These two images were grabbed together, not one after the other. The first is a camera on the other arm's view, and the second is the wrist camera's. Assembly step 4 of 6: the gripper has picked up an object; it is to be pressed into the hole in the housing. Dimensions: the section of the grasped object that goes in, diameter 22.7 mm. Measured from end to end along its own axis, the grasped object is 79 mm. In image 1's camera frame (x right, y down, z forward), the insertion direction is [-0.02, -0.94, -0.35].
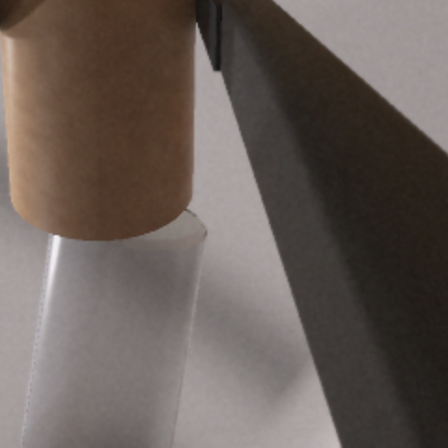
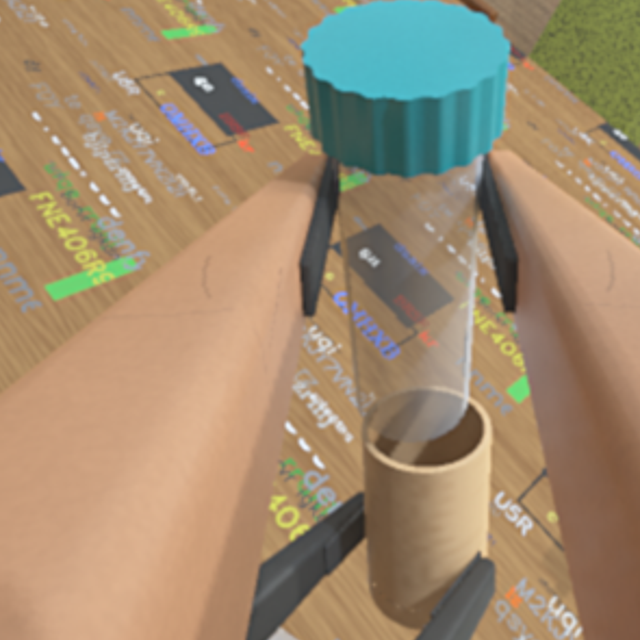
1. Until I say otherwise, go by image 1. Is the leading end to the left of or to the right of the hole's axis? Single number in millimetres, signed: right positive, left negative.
+4.1
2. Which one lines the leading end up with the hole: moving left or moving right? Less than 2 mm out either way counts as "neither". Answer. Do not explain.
left
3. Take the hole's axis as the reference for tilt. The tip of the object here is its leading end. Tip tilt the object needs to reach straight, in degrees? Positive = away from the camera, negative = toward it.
-14°
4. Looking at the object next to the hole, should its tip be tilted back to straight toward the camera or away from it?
Its tip should be tilted back toward the camera.
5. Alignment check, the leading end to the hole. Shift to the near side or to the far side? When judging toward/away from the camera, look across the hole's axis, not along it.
near side
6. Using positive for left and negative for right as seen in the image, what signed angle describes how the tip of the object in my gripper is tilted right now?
-9°
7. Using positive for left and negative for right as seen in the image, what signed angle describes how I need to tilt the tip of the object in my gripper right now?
9°
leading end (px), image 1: [131, 212]
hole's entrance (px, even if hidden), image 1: [102, 187]
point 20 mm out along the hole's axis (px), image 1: [104, 302]
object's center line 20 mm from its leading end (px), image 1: [111, 342]
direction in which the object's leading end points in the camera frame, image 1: [0.14, -0.98, -0.11]
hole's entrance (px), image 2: [426, 425]
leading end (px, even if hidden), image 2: [411, 395]
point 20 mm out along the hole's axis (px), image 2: [426, 341]
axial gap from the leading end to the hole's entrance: 5.0 mm
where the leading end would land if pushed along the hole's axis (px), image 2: [412, 415]
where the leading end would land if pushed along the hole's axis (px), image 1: [130, 182]
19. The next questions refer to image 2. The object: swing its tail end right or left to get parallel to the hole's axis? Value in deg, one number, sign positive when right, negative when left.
0
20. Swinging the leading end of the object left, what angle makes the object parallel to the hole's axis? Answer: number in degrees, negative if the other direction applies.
0
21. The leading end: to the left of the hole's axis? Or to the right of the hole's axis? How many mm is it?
2.8 mm left
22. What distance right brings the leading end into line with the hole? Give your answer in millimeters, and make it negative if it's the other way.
+2.8
